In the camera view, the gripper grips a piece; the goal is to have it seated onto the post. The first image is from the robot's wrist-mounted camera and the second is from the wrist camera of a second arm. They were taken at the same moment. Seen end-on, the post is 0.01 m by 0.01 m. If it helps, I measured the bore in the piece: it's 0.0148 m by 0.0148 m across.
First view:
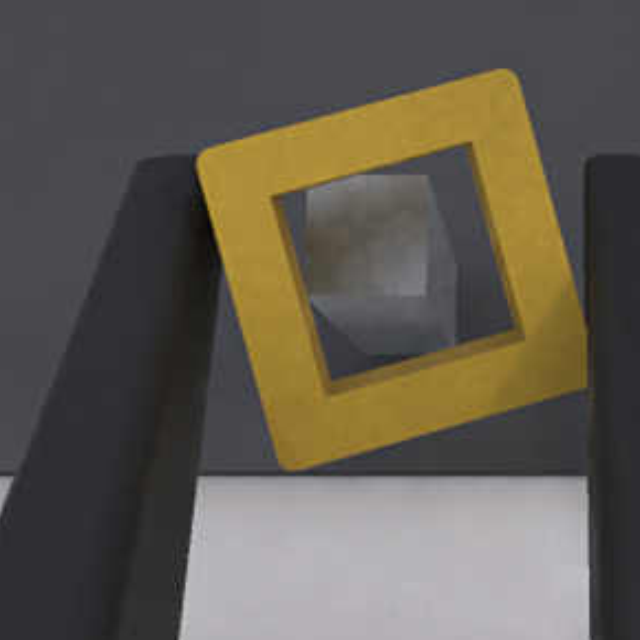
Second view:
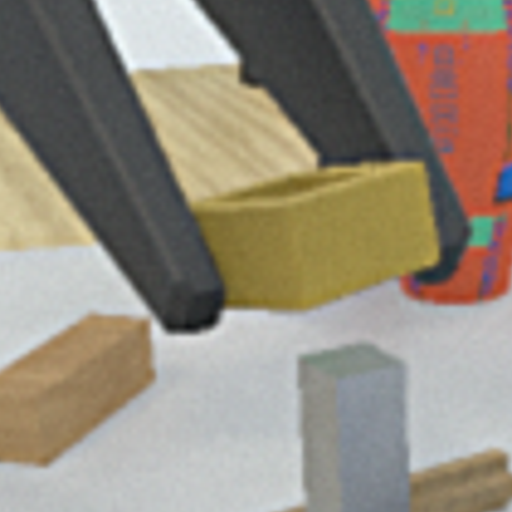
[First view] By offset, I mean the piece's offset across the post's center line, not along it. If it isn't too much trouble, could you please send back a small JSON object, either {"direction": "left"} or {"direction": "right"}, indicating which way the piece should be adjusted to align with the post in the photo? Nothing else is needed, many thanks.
{"direction": "left"}
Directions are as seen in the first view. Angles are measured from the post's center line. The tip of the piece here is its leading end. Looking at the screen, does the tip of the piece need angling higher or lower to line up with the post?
Lower
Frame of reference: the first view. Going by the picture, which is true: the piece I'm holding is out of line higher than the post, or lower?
lower
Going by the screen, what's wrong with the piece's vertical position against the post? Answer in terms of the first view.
It's low
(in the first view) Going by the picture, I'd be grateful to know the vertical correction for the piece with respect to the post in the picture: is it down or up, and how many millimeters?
Up, 3.6 mm
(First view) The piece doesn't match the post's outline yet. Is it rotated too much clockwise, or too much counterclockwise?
It's rotated too much counterclockwise.
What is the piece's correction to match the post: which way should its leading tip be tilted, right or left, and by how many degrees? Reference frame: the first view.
Right, 5 degrees
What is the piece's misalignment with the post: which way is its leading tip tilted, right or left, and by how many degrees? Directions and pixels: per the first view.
Left, 5 degrees
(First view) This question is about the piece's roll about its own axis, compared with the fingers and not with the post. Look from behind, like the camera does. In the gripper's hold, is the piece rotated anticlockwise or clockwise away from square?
It's rotated anticlockwise by 15 degrees.
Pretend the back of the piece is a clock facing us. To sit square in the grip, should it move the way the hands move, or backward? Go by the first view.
It should move the way the hands move, 15°.
